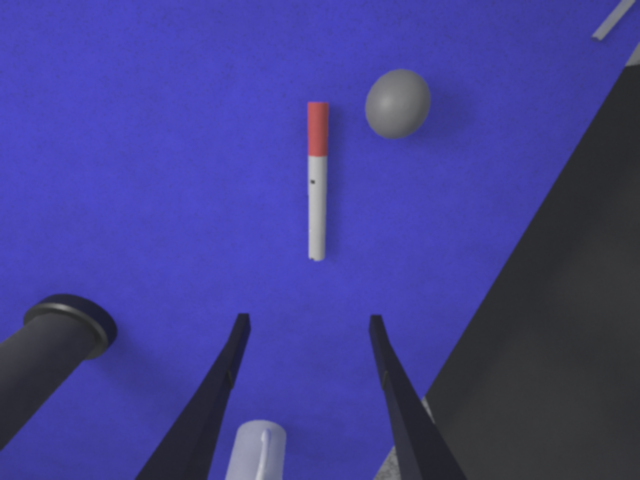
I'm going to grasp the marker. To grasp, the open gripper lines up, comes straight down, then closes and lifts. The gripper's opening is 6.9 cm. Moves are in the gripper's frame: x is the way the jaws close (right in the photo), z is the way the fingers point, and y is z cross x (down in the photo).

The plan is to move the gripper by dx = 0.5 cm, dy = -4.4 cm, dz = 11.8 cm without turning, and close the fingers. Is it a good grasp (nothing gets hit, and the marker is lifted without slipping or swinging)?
Yes
